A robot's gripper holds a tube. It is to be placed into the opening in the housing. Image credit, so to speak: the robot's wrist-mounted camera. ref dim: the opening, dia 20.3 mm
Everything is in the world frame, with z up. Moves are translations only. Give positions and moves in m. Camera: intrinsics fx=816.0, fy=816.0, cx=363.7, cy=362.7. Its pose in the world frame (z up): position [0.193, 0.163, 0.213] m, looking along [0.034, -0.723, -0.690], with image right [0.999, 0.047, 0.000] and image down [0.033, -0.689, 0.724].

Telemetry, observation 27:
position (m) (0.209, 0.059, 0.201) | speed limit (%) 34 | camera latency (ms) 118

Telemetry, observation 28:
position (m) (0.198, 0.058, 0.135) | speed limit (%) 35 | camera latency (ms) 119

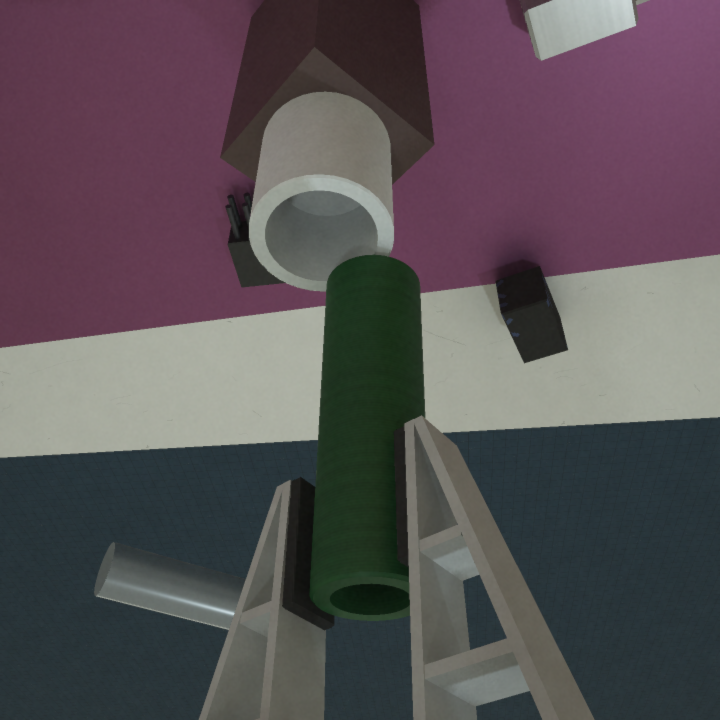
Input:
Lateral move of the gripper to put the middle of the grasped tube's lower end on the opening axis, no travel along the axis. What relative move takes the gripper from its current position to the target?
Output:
(-0.010, 0.010, 0.000)
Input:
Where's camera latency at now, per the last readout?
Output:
119 ms
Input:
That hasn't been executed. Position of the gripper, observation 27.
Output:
(0.209, 0.059, 0.201)
